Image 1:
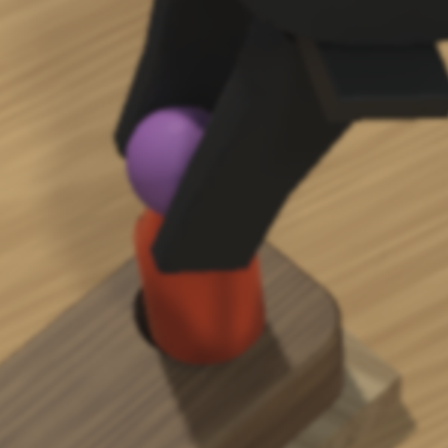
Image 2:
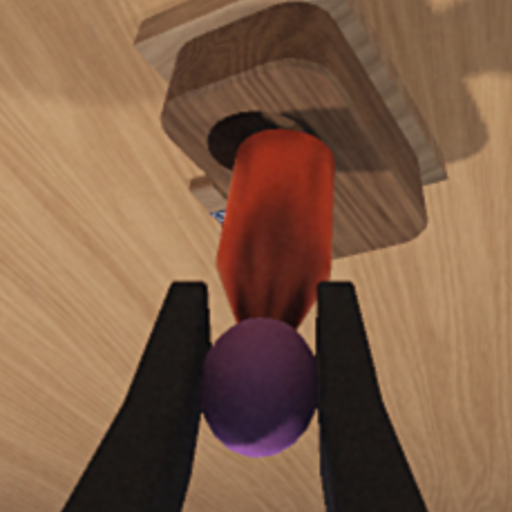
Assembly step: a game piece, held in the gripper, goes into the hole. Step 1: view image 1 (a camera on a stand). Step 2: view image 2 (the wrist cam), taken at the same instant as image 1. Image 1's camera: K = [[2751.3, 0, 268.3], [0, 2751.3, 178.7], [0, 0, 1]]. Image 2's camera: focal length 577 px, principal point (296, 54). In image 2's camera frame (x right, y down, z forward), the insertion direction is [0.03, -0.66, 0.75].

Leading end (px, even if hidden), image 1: (208, 318)
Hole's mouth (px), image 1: (194, 307)
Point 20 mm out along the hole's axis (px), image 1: (186, 248)
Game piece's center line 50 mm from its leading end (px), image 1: (180, 152)
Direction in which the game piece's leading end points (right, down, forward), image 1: [0.08, 0.63, 0.77]
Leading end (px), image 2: (285, 160)
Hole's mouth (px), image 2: (258, 146)
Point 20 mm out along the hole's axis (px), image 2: (251, 220)
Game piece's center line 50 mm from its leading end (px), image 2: (257, 404)
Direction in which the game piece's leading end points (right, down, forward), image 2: [0.08, -0.67, 0.74]
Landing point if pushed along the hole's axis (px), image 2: (286, 143)
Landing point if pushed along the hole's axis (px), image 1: (209, 332)
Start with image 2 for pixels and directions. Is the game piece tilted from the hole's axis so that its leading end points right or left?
Right
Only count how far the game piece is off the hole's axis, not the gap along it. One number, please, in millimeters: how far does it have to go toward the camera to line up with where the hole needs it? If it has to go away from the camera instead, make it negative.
-2 mm
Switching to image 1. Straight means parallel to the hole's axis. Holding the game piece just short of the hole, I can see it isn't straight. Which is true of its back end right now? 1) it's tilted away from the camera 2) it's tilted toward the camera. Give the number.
1
